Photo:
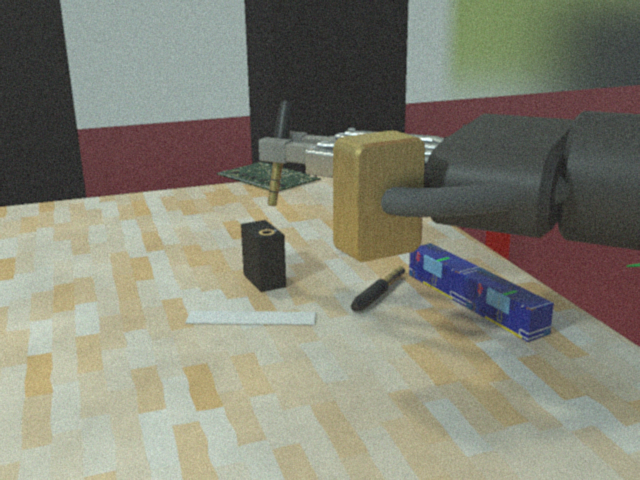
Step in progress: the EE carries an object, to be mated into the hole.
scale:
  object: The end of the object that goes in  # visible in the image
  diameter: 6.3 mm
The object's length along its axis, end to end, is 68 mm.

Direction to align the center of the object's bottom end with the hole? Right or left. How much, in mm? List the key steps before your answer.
Bottom at x=271, y=206, hole at x=266, y=232
Gap along the axis ≈ 19.0 mm
Pushed straight in, it lands at x=272, y=233
Its miss has a component of 6.1 px right
Scale that way ≈ 1.52 px/mm
Offset = 6.1 / 1.52 = 4.0 mm
Answer: Left, 4.0 mm
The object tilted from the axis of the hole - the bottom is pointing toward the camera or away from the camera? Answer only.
Toward
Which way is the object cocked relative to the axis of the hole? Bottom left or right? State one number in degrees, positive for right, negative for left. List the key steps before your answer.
Bottom at x=271, y=206
50 mm back along its center line: x=282, y=129
If it were straight, that would be at x=268, y=130
The difference has a component of 14.4 px right
At about 1.58 px/mm, that's 14.4 / 1.58 = 9.1 mm
Its upper end leans asin(9.1 / 50) = 10° that way, so its bottom points left
Answer: -10
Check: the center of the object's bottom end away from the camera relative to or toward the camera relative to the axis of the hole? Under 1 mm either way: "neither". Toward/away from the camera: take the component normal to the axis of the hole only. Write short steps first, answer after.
Bottom at x=271, y=206, hole at x=266, y=232
Gap along the axis ≈ 19.0 mm
Pushed straight in, it lands at x=272, y=233
Its miss has a component of 1.5 px toward the camera
Scale that way ≈ 0.52 px/mm
Offset = 1.5 / 0.52 = 2.9 mm
Answer: Toward
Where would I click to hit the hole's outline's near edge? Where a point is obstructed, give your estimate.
x=266, y=234
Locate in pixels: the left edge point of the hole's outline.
x=261, y=232
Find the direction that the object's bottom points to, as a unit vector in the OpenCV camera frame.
[-0.15, 0.98, 0.10]
